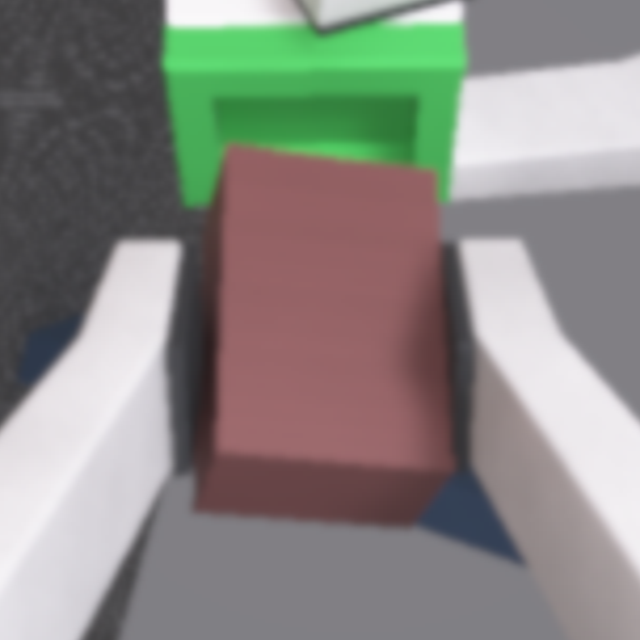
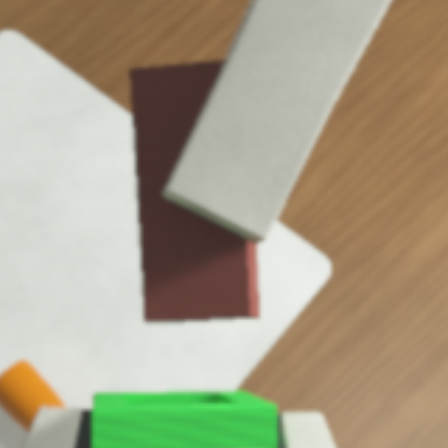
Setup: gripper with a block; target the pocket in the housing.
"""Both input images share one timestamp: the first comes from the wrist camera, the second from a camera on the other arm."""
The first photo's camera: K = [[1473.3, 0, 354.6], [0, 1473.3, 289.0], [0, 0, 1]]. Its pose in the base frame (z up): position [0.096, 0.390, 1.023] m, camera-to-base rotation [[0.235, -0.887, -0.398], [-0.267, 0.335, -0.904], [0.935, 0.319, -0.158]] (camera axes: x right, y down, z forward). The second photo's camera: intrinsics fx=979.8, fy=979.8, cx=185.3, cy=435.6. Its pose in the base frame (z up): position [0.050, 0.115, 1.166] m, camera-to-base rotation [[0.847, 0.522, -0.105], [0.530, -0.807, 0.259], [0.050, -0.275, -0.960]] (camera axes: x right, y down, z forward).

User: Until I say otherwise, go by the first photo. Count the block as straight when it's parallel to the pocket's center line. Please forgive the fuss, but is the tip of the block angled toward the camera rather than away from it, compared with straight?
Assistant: Yes
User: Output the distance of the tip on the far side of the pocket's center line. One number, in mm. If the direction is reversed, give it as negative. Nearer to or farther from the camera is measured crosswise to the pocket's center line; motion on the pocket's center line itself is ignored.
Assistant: -6.5
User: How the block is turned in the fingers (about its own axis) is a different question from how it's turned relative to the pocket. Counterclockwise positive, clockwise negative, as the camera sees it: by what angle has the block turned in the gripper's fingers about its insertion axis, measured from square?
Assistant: -13°
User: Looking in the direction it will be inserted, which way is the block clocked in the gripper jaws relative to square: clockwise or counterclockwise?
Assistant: Clockwise
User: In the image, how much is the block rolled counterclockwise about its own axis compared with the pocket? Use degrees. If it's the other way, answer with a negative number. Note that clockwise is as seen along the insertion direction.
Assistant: -13
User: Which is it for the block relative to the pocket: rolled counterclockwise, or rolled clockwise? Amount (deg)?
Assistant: Clockwise, 13°
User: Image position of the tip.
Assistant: [317, 195]
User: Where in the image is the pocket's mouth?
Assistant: [316, 139]
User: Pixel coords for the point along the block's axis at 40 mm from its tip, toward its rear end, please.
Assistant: [319, 441]
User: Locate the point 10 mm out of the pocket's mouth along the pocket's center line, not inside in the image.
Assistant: [317, 190]
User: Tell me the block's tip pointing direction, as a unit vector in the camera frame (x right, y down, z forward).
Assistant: [-0.02, -0.86, 0.51]
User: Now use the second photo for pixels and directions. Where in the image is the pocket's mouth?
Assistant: [175, 398]
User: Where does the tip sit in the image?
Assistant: [206, 320]
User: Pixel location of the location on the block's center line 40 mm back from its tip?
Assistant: [196, 121]
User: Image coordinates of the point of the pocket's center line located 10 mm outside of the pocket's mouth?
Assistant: [175, 349]
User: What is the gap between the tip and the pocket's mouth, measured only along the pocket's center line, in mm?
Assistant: 15.8 mm
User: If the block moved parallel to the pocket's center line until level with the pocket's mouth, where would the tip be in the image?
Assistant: [207, 397]
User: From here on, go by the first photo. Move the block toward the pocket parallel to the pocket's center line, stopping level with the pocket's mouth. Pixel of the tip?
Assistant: [315, 113]
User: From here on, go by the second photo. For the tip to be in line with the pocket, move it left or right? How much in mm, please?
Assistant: Left, 6.5 mm
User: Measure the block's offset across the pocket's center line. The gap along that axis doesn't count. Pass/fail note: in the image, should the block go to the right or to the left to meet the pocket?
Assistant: To the left
